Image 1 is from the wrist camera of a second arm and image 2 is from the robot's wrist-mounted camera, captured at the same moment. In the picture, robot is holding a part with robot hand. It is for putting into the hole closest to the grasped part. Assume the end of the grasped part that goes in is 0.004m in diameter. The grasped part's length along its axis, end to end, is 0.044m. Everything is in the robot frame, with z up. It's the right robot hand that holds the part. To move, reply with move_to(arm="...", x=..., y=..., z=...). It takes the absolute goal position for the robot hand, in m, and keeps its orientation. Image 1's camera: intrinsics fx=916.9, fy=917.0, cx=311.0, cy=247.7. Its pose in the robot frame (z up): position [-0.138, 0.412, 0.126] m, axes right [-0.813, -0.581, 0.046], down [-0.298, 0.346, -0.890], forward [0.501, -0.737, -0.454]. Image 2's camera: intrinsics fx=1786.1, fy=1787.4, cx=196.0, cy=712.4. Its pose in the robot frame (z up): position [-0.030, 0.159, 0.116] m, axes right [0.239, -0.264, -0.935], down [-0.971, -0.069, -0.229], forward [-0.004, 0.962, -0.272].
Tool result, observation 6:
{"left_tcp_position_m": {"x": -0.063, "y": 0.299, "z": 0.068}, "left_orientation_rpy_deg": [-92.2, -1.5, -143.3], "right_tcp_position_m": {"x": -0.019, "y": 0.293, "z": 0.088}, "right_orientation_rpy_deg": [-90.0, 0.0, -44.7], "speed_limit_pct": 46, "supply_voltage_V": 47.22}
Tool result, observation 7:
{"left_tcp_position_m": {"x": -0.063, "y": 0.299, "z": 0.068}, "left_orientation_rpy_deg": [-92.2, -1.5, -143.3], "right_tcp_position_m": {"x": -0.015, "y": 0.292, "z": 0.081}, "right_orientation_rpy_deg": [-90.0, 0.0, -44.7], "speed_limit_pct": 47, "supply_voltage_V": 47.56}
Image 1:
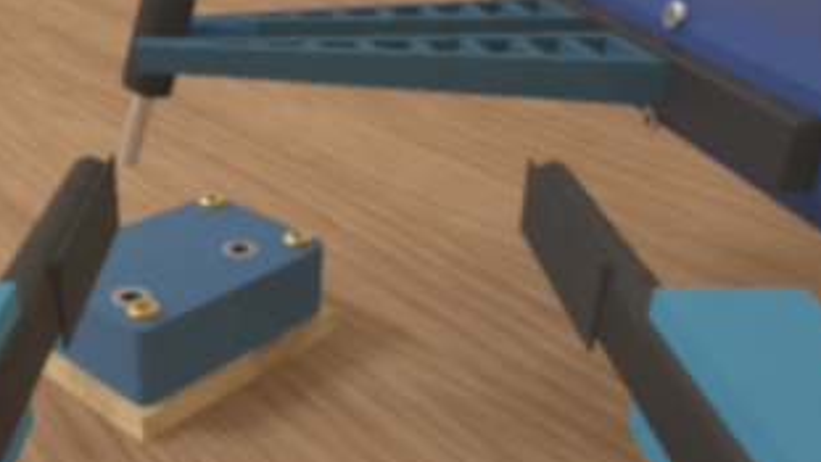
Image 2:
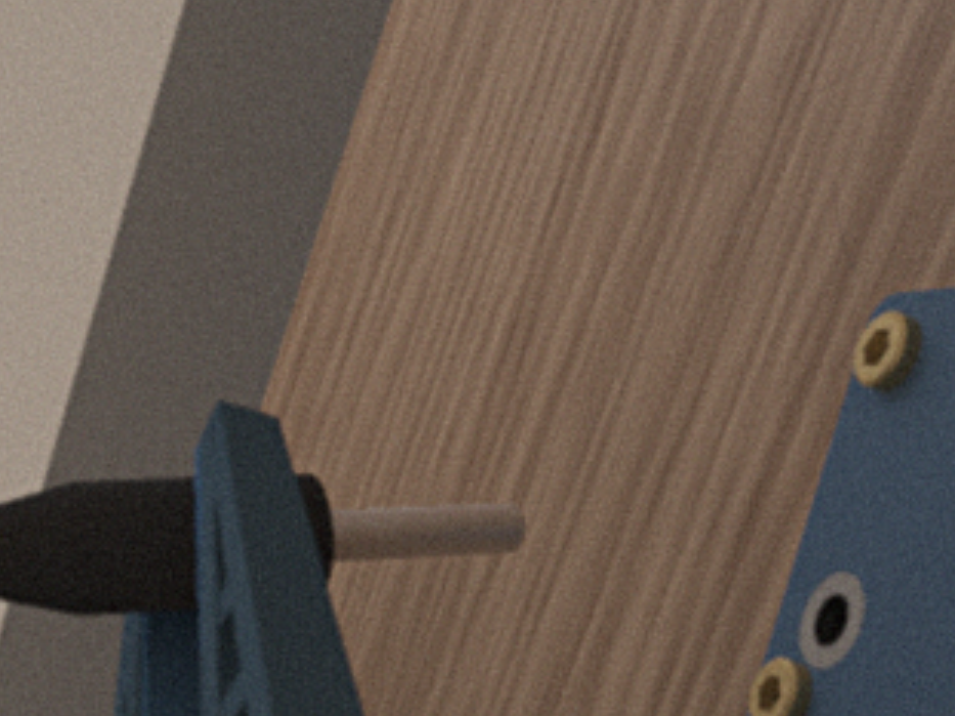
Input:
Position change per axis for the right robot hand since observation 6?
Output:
{"x": 0.004, "y": -0.001, "z": -0.007}

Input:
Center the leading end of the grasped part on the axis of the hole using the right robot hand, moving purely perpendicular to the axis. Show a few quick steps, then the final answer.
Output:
Now at {"x": -0.015, "y": 0.292, "z": 0.081}
Move by {"x": 0.000, "y": 0.001, "z": 0.000}
x: -0.015 + 0.000 = -0.015
y: 0.292 + 0.001 = 0.293
z: 0.081 + 0.000 = 0.081
=> move_to(arm="right", x=-0.015, y=0.293, z=0.081)
